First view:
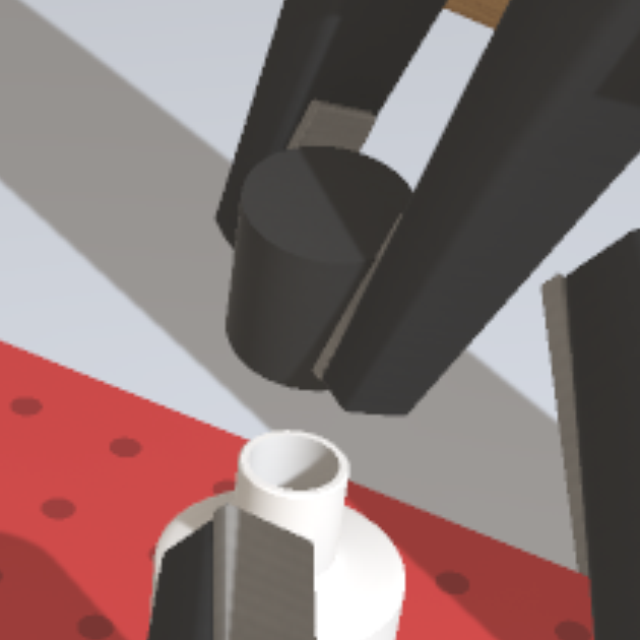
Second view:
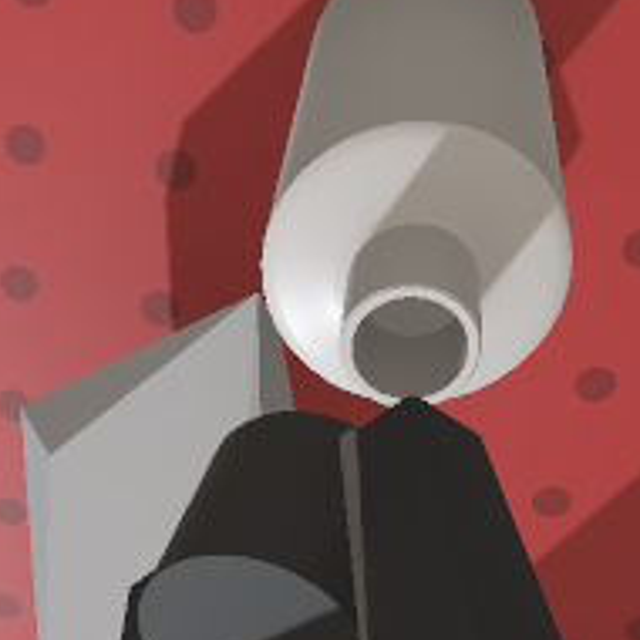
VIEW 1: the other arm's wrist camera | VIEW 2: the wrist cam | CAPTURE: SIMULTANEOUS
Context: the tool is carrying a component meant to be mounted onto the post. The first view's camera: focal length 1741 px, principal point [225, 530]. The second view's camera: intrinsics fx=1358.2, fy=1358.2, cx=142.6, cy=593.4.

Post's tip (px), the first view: [294, 462]
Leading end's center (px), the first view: [307, 333]
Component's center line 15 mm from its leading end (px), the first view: [326, 223]
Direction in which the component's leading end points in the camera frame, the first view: [-0.09, 0.63, 0.77]
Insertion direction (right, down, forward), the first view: [-0.08, 0.77, 0.63]
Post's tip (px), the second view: [409, 349]
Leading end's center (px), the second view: [312, 497]
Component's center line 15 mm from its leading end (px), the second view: [260, 621]
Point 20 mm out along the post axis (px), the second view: [403, 470]
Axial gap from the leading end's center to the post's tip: 22 mm
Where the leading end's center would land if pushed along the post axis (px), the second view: [331, 360]
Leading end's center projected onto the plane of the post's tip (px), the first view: [285, 499]

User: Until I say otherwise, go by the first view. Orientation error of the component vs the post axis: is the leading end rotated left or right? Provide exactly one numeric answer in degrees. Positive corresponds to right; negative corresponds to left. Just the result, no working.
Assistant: -2

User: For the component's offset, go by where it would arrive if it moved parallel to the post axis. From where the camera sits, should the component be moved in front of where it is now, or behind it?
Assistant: behind

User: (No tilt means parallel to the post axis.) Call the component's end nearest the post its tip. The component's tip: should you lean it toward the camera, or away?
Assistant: toward

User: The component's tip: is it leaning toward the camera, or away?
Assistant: away
